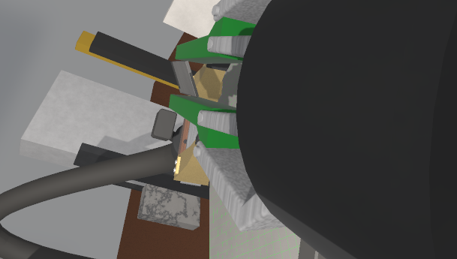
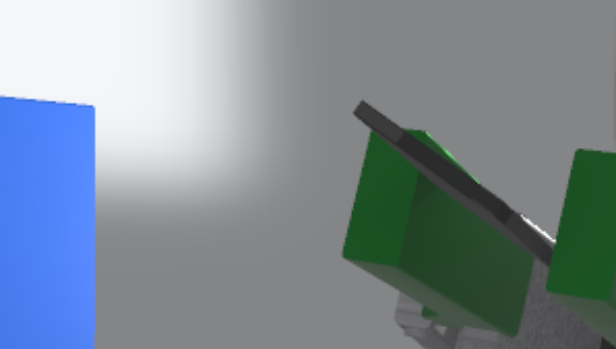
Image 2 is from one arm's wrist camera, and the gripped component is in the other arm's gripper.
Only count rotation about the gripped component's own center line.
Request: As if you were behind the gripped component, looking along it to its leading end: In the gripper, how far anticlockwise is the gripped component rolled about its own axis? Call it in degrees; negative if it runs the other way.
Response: +26
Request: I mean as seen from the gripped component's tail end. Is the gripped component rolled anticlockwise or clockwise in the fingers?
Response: anticlockwise
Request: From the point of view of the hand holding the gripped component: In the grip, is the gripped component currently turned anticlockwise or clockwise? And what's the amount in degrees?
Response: 26 degrees anticlockwise
